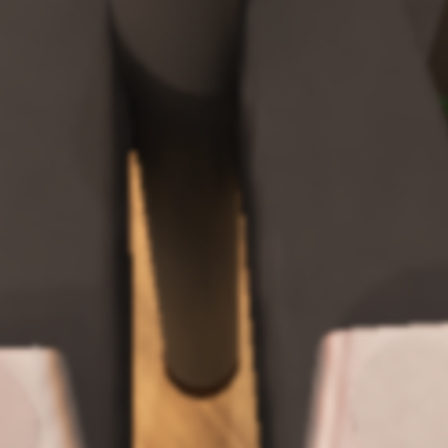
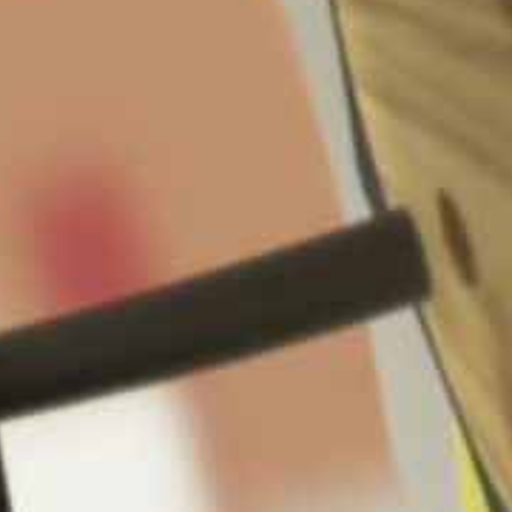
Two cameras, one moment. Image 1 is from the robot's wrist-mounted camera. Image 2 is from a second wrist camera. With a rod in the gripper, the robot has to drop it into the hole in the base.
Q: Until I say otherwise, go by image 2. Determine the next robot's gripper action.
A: It's lined up and straight, so guide it straight in.
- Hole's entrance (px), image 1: (201, 354)
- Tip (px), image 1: (201, 344)
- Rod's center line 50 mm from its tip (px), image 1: (180, 57)
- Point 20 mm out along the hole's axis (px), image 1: (200, 283)
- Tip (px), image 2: (417, 252)
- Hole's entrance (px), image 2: (456, 238)
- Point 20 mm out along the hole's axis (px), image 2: (186, 336)
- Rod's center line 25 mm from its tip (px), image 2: (76, 358)
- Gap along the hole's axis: 3.0 mm
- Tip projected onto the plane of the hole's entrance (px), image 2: (456, 237)
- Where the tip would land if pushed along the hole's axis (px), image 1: (201, 353)
